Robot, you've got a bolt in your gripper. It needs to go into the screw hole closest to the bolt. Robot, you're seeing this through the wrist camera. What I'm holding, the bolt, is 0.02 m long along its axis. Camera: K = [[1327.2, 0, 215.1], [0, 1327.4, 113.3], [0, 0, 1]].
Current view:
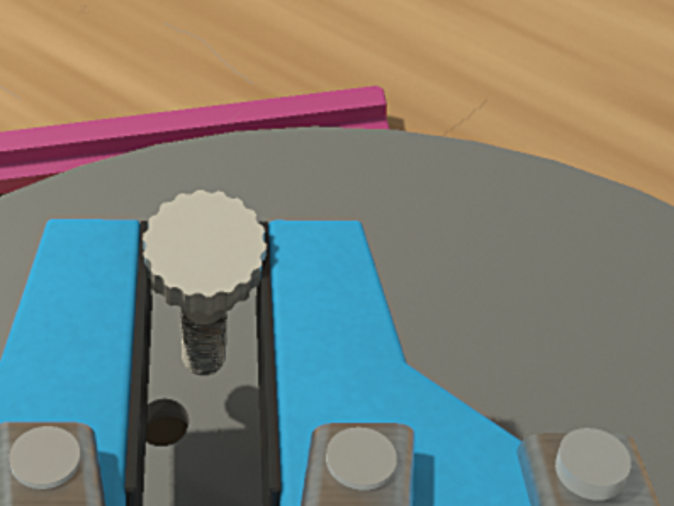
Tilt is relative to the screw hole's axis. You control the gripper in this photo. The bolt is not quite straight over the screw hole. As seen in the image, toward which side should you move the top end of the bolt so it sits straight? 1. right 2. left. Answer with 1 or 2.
2
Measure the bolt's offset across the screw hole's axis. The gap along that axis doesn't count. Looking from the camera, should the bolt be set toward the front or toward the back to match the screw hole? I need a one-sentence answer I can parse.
It should be set toward the front.
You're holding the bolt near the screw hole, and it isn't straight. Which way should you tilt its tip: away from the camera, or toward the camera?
toward
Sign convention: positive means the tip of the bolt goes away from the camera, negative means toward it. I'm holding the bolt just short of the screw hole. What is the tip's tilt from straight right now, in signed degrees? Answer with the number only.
5
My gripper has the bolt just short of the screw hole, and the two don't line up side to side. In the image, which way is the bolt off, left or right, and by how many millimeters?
Right, 4.9 mm
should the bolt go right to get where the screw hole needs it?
no
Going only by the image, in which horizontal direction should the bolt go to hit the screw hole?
Leftward
